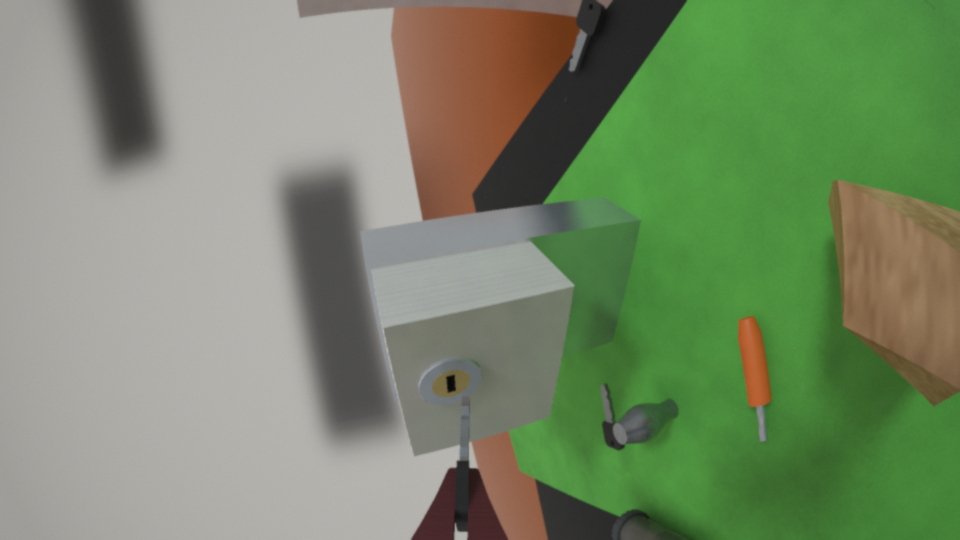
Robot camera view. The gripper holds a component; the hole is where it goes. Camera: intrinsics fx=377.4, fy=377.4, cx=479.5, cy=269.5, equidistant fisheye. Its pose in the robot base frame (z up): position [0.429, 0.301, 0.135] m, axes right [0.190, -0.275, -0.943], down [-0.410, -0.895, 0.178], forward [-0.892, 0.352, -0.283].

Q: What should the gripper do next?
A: Tilt the component's tail end 20.1° right, pivoting on its tip. Shift the component 3 mm left and 1 mm towards the camera. Then guide it straight in.
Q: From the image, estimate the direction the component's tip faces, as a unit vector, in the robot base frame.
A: [-0.47, 0.82, -0.33]
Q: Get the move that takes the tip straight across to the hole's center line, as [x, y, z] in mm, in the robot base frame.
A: [0.6, 0.4, 3.3]
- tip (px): (465, 397)
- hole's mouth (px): (451, 383)
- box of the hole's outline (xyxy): [445, 374, 455, 392]
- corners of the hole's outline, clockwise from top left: (445, 376), (454, 374), (455, 390), (447, 392)
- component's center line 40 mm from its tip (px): (463, 501)
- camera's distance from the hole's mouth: 14.4 cm
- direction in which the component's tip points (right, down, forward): [0.00, -0.60, 0.80]
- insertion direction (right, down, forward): [-0.33, -0.49, 0.80]
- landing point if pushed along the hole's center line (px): (459, 383)
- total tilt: 20.1°
